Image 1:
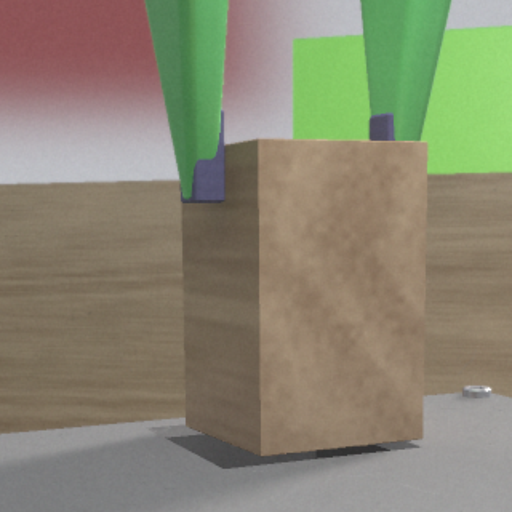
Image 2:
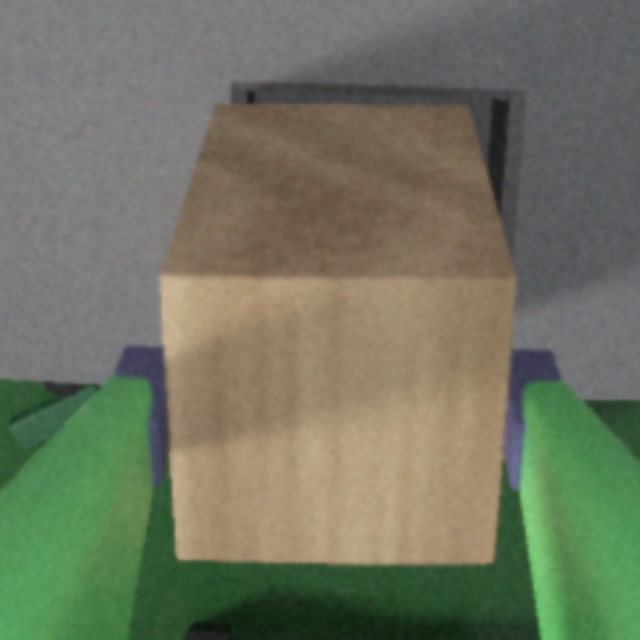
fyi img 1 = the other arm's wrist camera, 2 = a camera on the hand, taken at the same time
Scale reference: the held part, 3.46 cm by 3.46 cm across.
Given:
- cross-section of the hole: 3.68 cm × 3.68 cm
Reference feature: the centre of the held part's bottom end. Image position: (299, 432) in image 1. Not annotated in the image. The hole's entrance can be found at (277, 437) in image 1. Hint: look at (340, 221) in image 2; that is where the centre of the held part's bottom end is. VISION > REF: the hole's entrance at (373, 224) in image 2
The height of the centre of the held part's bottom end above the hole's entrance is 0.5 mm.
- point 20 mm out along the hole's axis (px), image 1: (277, 336)
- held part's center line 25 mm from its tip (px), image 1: (299, 307)
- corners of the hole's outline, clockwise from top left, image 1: (158, 428), (316, 414), (407, 446), (229, 465)
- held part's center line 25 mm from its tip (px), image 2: (339, 300)
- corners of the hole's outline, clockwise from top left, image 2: (245, 94), (511, 103), (492, 342), (243, 335)
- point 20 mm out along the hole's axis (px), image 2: (376, 282)
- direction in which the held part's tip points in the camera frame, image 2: [0.01, -0.31, 0.95]
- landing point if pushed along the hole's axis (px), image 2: (340, 219)
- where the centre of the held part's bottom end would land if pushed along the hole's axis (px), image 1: (299, 435)
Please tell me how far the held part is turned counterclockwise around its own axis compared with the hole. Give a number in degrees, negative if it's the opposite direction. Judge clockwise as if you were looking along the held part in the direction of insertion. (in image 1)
1
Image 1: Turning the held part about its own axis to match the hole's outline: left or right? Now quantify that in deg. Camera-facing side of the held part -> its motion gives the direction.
left, 1°
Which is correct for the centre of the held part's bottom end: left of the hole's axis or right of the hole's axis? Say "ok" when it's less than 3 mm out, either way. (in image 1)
right
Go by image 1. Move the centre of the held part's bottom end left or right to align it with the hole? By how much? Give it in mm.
left, 4.4 mm
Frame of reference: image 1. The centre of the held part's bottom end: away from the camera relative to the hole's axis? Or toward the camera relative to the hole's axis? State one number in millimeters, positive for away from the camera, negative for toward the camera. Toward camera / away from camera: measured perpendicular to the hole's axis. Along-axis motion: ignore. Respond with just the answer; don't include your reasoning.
1.7
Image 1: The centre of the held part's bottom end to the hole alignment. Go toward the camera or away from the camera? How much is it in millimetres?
toward, 1.7 mm
